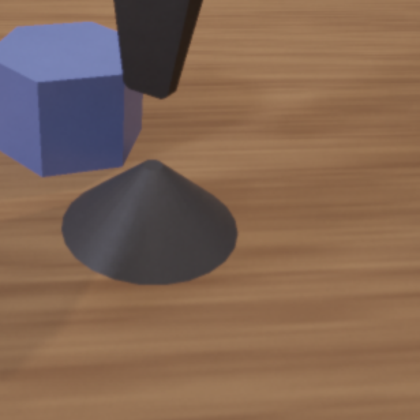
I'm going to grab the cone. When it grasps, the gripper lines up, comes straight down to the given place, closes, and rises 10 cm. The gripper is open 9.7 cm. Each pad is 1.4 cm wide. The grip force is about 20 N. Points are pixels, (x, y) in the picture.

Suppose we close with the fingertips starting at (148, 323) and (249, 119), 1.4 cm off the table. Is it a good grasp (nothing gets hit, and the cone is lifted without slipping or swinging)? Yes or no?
No
